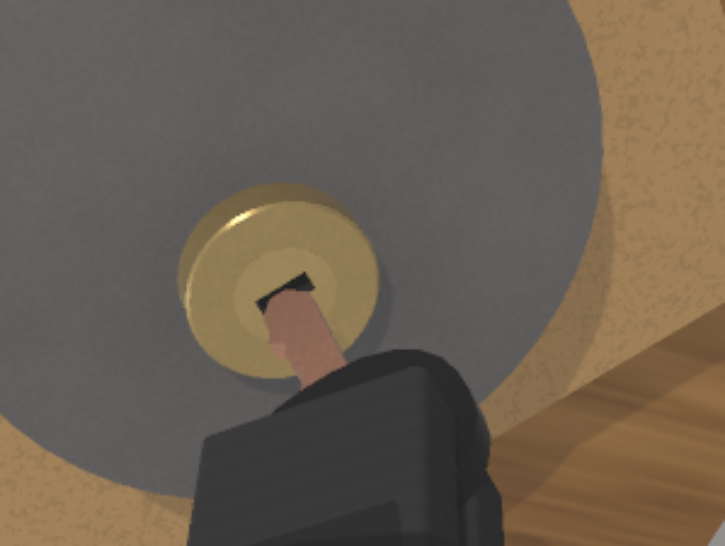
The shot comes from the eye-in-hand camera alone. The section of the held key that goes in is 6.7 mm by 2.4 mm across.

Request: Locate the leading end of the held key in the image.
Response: [282, 301]
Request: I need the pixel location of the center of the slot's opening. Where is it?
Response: [285, 295]
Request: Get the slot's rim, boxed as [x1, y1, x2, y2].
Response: [254, 271, 315, 318]
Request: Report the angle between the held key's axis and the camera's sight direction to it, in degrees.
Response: 32
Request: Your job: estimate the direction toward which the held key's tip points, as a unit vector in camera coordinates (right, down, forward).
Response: [-0.29, -0.57, 0.77]
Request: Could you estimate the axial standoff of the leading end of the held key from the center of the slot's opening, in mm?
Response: 8
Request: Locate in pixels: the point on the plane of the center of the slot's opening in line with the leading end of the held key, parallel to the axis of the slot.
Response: [267, 270]
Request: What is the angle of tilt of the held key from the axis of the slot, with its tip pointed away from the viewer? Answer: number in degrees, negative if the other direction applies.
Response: 0
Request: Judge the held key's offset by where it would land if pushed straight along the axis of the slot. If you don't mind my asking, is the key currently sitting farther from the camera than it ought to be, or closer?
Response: closer
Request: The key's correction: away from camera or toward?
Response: Away from the camera.
